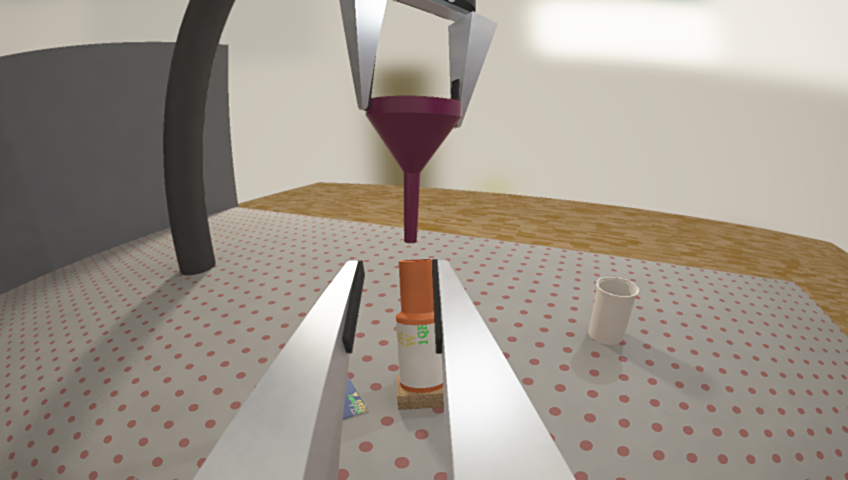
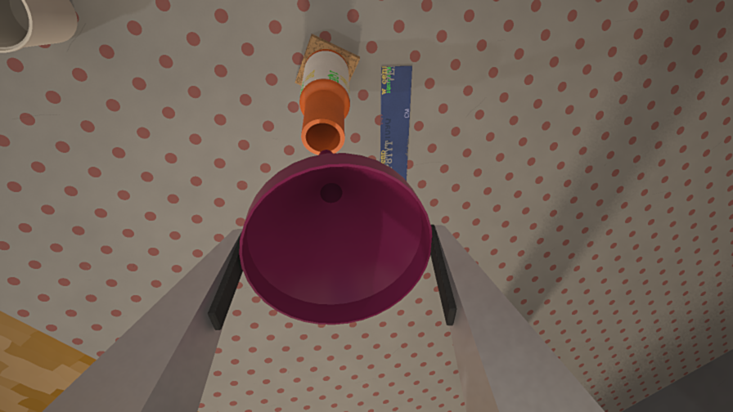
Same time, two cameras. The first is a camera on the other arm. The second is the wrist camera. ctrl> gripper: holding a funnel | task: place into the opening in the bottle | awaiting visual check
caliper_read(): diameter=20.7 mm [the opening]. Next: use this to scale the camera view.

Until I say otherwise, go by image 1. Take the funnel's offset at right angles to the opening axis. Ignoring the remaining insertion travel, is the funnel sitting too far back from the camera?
Yes.

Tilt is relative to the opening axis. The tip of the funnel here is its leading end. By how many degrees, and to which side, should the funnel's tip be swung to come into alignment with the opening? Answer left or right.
4 degrees, right

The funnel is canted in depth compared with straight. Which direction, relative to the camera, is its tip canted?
Away from the camera

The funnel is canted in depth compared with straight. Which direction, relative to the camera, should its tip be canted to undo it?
Toward the camera

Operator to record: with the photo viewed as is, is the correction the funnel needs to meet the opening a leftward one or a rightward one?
Rightward

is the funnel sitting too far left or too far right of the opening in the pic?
too far left

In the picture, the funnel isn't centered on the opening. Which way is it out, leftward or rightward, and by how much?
Leftward, 3.8 mm
